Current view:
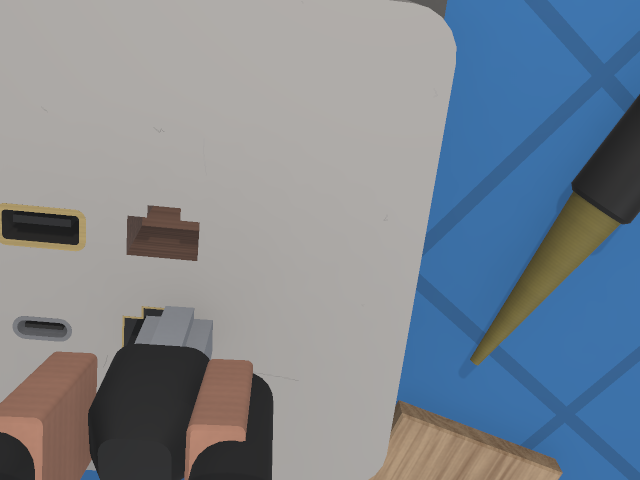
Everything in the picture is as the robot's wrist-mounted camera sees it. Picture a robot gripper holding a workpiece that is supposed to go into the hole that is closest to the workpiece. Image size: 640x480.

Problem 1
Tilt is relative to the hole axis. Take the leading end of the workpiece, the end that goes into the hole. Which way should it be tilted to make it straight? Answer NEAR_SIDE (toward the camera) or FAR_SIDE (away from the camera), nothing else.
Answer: FAR_SIDE

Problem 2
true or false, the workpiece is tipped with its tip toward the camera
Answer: true

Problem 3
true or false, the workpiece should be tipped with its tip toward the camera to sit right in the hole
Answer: false

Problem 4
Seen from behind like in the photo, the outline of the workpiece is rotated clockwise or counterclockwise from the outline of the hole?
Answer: counterclockwise

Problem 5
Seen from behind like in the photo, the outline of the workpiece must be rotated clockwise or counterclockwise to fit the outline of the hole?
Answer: clockwise

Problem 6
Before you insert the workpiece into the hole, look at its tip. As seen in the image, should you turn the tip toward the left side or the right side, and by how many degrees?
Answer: The left side, 2 degrees

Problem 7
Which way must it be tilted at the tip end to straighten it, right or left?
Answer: left

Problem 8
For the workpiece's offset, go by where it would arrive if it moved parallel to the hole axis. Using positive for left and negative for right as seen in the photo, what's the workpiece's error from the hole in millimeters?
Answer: -3 mm

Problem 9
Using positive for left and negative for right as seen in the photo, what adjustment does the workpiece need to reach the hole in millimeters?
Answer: +3 mm

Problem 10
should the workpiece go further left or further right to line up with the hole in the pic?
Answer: further left

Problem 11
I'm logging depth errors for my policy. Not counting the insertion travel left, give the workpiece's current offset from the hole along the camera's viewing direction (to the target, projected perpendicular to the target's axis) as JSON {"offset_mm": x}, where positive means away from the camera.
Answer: {"offset_mm": -3}

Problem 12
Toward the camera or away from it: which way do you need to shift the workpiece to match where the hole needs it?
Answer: Away
